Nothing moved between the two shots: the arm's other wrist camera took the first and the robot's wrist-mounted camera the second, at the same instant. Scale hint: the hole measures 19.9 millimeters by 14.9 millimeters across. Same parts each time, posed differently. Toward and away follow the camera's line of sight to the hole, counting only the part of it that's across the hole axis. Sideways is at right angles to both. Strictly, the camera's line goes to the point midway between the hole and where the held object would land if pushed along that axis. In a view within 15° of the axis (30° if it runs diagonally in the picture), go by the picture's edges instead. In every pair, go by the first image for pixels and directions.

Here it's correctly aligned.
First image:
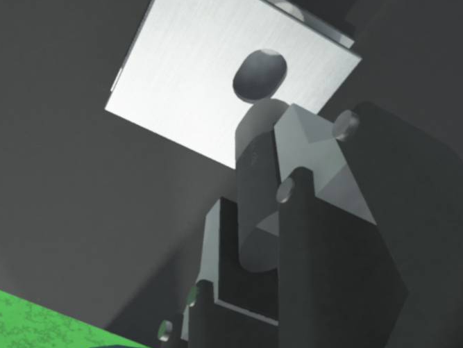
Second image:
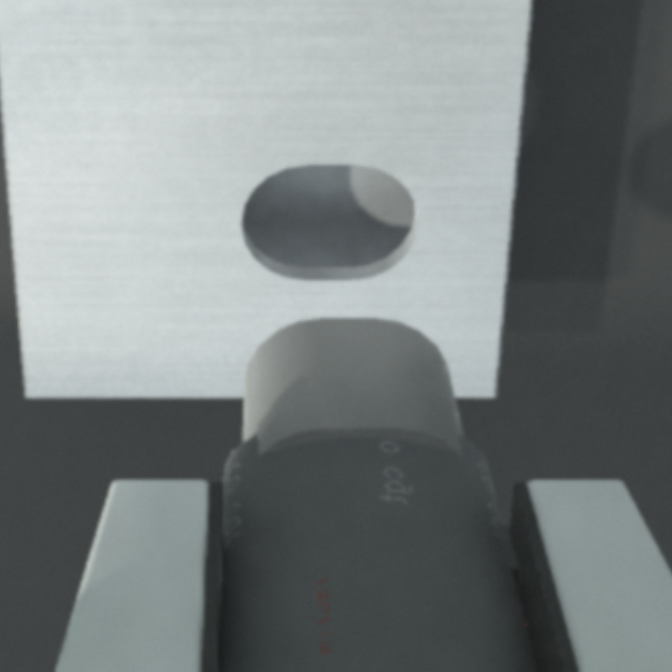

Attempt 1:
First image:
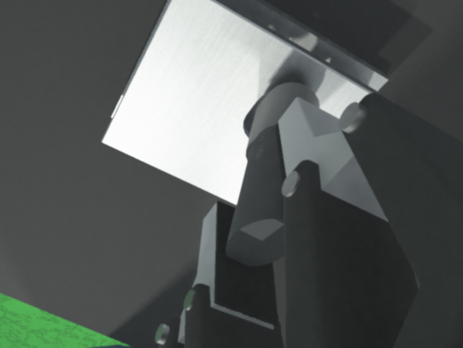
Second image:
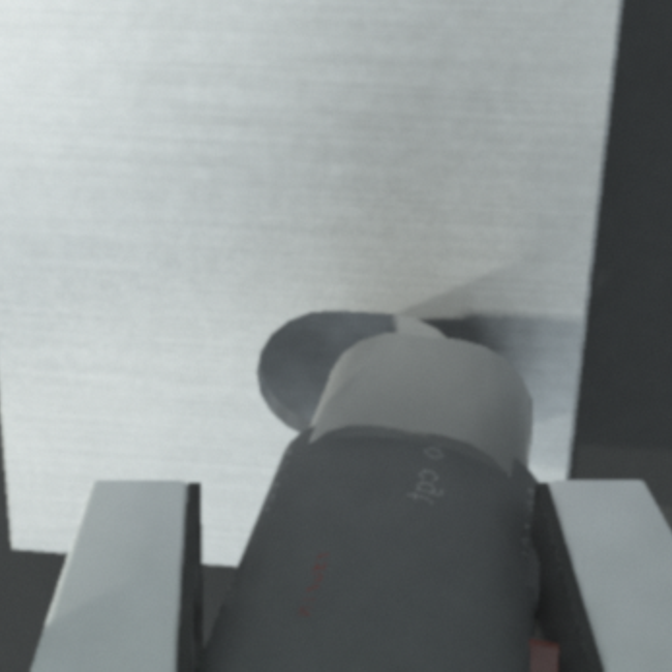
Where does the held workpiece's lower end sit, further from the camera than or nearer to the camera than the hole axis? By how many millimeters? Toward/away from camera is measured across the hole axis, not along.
6 mm nearer
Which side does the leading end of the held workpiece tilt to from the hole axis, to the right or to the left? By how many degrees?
7° right
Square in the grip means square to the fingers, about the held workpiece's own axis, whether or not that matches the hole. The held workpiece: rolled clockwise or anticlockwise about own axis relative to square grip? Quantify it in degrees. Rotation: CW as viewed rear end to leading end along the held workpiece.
1° clockwise
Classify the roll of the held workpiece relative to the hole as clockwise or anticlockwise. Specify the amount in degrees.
0°
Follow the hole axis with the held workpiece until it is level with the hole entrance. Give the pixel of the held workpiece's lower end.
[287, 102]

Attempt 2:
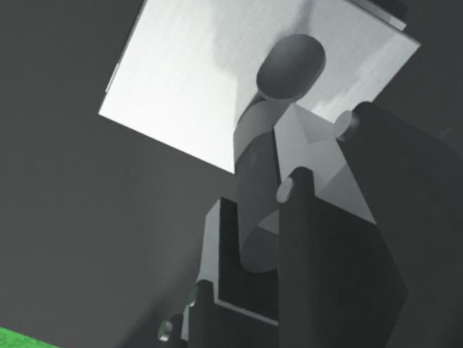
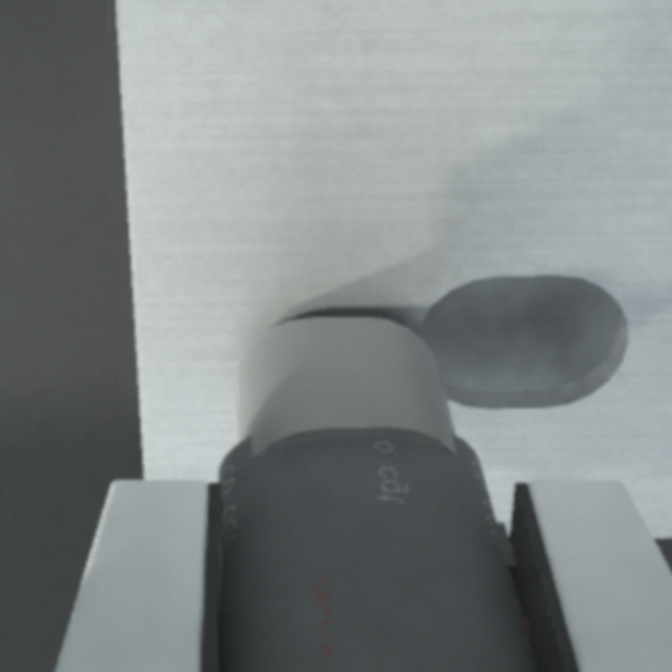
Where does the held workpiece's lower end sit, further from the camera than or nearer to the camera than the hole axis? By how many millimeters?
15 mm further
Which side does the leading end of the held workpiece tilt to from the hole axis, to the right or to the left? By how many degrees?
1° left
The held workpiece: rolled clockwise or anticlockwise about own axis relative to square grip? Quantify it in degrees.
0°
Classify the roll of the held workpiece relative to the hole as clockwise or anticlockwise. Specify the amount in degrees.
1° clockwise
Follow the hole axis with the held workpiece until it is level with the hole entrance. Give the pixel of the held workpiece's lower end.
[262, 126]

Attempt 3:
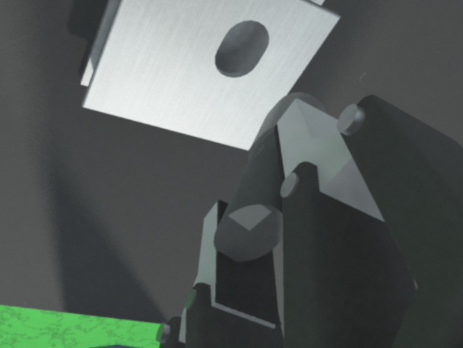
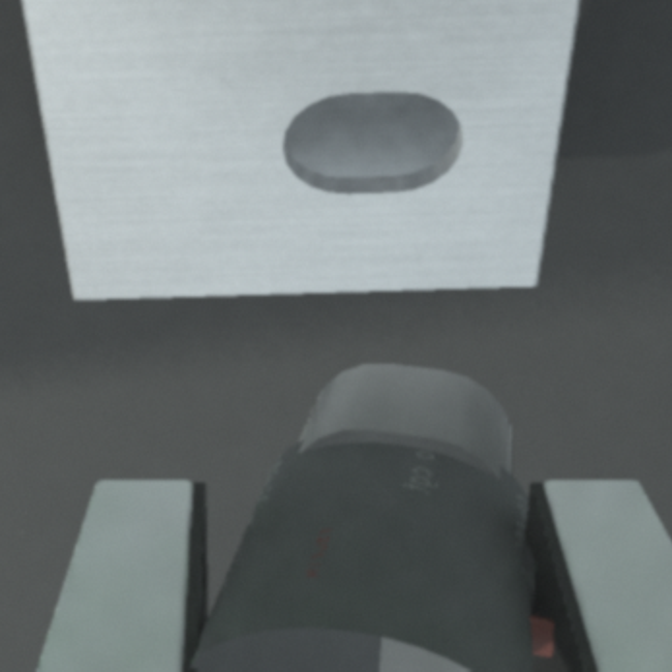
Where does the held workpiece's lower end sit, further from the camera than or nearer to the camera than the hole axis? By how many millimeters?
5 mm further
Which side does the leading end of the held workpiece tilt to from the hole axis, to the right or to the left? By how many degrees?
27° right
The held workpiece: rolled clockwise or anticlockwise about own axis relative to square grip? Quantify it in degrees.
3° clockwise
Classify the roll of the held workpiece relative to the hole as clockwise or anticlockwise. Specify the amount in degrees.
2° clockwise
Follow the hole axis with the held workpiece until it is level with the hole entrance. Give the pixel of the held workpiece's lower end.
[261, 54]

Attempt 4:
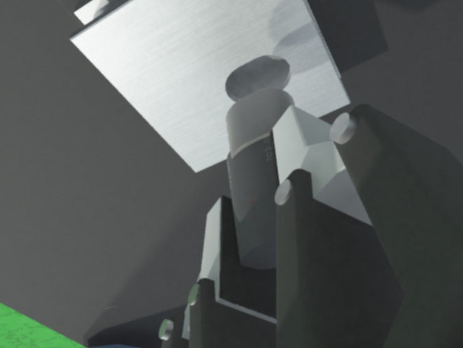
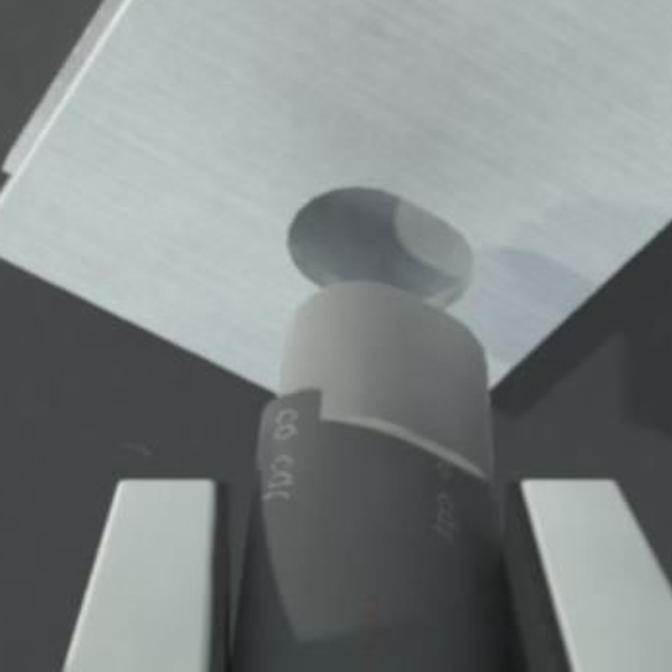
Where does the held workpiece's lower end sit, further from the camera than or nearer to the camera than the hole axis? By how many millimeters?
2 mm nearer
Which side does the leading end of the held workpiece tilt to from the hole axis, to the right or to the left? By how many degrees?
0°
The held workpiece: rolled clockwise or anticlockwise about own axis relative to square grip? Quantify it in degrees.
29° clockwise
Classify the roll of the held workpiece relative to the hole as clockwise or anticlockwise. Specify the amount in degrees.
1° anticlockwise
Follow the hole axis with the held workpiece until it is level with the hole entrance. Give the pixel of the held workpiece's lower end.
[251, 75]
